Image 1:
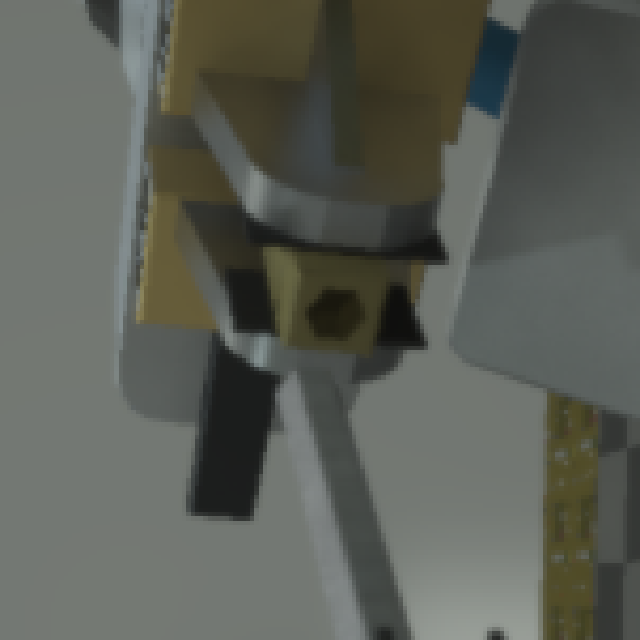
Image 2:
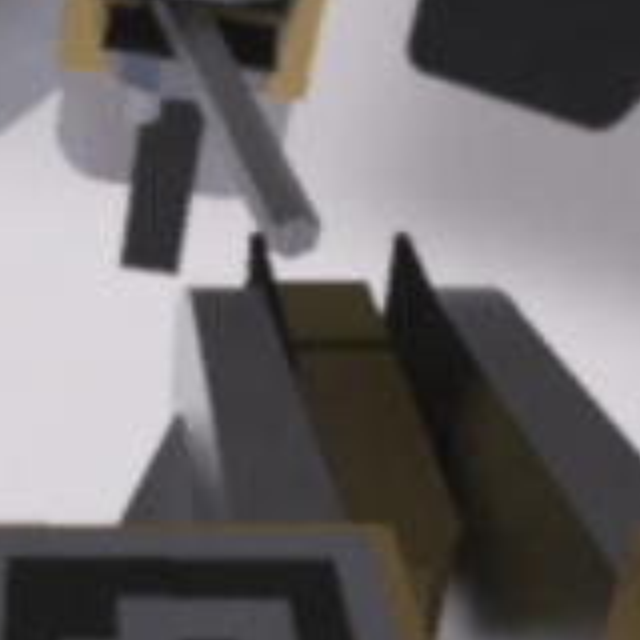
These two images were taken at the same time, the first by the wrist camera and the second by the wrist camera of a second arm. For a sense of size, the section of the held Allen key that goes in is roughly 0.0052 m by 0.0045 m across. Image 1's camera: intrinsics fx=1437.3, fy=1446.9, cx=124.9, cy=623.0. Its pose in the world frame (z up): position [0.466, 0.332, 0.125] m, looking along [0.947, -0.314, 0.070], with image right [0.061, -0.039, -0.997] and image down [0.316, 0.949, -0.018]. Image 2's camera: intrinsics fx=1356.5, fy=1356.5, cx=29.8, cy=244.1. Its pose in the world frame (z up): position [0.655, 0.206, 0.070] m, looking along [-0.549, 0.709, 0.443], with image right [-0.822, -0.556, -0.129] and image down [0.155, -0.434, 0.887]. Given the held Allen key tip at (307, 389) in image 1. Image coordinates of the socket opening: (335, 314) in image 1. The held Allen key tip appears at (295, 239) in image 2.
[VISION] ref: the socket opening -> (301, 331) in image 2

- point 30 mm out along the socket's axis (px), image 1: (381, 480)
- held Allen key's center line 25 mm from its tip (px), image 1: (367, 609)
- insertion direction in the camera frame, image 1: [0.00, -0.60, 0.80]
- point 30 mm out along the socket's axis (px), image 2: (248, 142)
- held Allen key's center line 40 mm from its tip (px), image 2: (190, 31)
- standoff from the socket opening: 23.0 mm
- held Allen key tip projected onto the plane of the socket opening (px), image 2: (344, 399)
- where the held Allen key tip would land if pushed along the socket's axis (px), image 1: (282, 272)
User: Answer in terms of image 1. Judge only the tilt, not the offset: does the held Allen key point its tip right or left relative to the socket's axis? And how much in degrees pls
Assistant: left, 1°
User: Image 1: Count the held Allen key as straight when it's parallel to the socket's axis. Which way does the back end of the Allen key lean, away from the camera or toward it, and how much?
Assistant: Away from the camera, 10 degrees.
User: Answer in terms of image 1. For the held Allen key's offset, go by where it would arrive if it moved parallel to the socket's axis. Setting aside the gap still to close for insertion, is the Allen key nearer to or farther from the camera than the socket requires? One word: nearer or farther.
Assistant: nearer
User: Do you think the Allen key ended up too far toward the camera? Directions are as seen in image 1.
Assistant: Yes
